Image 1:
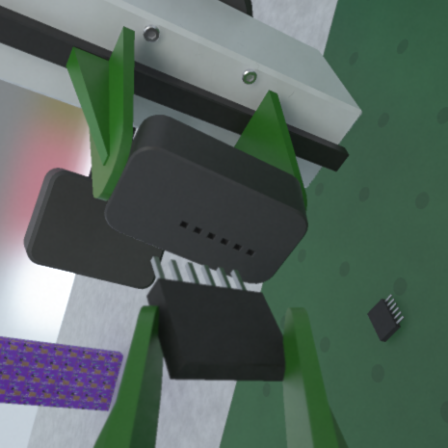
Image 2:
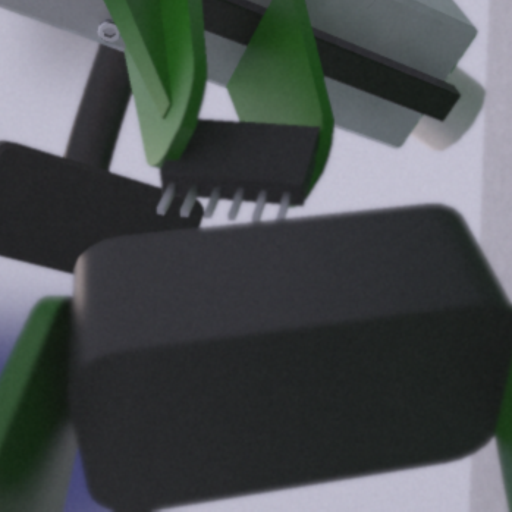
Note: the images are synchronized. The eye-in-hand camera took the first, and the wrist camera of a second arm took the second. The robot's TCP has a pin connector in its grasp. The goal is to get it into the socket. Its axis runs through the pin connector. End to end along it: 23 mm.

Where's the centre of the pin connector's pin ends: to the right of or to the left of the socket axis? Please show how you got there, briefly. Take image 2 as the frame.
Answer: Leading end at (219, 216), socket at (315, 275)
Gap along the axis ≈ 23.6 mm
Pushed straight in, it lands at (240, 341)
Its miss has a component of 87.9 px to the left
Scale that way ≈ 8.57 px/mm
Offset = 87.9 / 8.57 = 10.3 mm
So: Left

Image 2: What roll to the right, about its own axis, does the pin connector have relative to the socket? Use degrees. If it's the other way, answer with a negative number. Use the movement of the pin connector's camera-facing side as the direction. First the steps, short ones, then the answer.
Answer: Across its leading end, its midline runs from (157, 211) to (283, 222)
Matched to the socket, that would run from (156, 209) to (283, 224)
So it's rolled about 2° to the left
So: -2

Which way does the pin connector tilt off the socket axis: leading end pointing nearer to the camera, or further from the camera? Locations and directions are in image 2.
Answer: Nearer

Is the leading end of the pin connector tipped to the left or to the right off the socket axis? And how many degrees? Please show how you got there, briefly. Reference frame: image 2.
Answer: Leading end at (219, 216)
20 mm back along its center line: (250, 142)
If it were straight, that would be at (206, 139)
The difference has a component of 42.5 px to the right
At about 6.17 px/mm, that's 42.5 / 6.17 = 6.9 mm
Its tail end leans asin(6.9 / 20) = 20° that way, so its leading end points to the left
So: 20° left

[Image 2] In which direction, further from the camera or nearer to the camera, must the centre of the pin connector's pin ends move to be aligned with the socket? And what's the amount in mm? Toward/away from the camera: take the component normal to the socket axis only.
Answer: 7.9 mm nearer

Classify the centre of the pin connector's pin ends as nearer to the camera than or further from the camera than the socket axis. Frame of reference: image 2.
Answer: Further

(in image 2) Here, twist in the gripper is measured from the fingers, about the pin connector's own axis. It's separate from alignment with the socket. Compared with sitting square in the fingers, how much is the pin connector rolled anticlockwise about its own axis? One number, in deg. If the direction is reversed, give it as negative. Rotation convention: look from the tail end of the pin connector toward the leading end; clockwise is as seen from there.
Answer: -31
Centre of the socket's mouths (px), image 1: (218, 239)
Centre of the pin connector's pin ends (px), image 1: (196, 265)
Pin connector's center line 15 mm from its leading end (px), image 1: (221, 331)
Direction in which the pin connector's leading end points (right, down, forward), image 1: [-0.33, -0.65, 0.69]
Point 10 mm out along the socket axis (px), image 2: (299, 219)
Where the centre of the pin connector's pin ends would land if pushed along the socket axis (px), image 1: (202, 195)

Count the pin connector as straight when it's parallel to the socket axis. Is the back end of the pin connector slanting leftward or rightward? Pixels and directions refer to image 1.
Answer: It slants rightward.

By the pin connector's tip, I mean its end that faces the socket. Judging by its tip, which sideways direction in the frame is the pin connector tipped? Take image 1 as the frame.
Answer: Left

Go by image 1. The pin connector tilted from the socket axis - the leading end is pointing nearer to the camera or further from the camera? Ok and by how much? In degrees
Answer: 7° nearer

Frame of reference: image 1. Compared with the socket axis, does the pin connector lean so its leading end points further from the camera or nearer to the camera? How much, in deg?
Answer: 7° nearer

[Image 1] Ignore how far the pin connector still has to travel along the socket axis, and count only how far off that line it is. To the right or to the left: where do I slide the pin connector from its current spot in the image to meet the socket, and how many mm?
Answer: To the right, 4.1 mm

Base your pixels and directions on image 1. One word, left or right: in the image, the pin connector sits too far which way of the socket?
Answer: left
